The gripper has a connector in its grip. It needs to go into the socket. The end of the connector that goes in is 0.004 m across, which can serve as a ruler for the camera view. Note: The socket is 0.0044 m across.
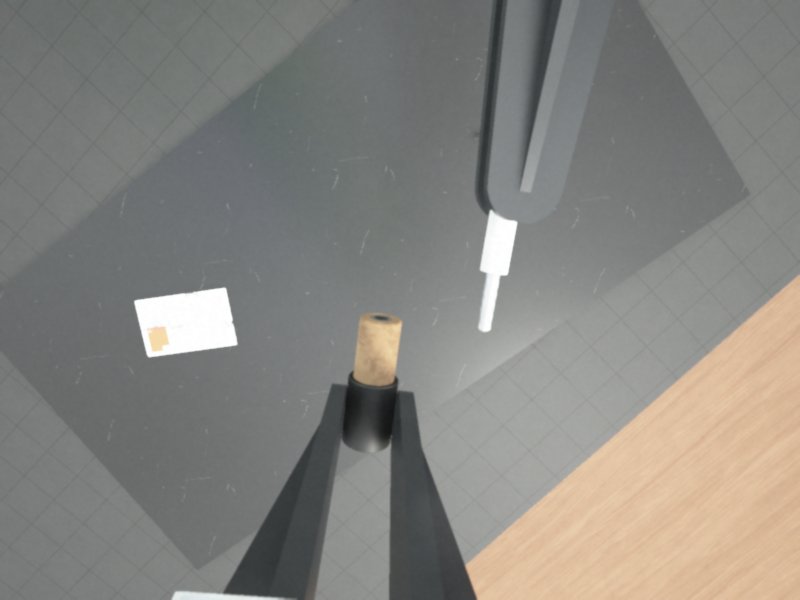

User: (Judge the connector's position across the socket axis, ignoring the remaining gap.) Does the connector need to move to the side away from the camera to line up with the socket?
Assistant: No
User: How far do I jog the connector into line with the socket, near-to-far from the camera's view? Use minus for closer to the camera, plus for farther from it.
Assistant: -4.1 mm
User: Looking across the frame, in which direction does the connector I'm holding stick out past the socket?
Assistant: To the right.
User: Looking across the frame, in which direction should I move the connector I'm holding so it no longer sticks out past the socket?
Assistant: To the left.
